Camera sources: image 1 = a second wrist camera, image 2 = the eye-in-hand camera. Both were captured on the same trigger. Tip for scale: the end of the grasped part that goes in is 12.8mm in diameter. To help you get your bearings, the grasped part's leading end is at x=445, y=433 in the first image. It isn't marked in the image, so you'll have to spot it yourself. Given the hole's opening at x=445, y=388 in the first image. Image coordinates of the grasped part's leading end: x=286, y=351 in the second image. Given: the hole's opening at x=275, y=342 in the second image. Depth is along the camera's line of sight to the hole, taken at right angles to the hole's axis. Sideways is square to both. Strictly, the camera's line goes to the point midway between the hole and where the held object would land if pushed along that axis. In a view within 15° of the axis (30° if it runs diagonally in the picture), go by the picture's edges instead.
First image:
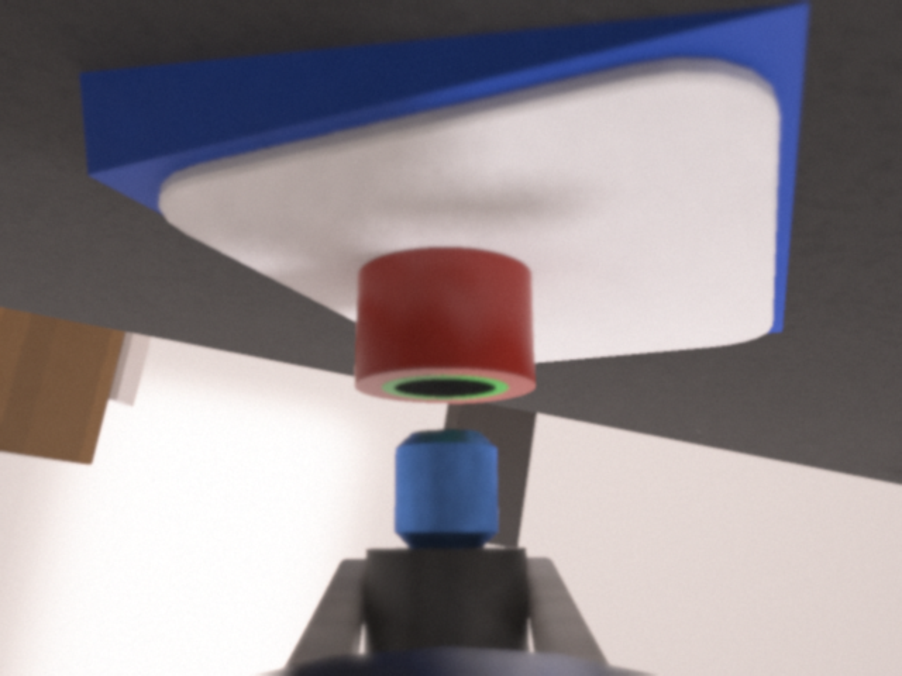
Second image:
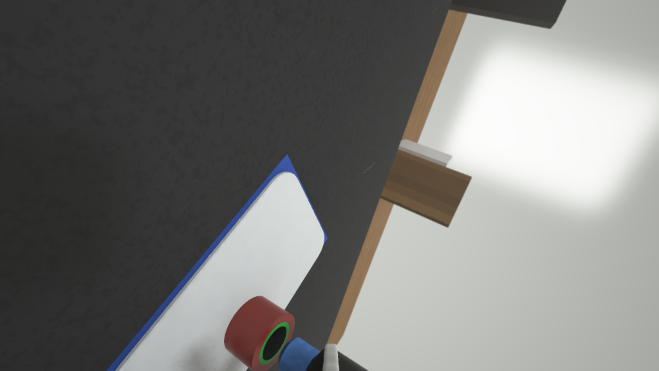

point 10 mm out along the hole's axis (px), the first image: x=445, y=466
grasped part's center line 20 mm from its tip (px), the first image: x=446, y=599
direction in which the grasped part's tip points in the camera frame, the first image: [-0.01, -0.97, 0.26]
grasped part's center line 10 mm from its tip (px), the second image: x=307, y=367
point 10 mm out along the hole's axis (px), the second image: x=295, y=357
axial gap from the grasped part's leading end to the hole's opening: 6 mm
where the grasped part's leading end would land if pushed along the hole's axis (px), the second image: x=274, y=343
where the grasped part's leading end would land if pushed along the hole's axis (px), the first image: x=445, y=387
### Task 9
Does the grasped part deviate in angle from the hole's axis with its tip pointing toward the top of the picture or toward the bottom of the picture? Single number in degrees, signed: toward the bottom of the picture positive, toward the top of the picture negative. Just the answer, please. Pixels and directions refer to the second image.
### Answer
0
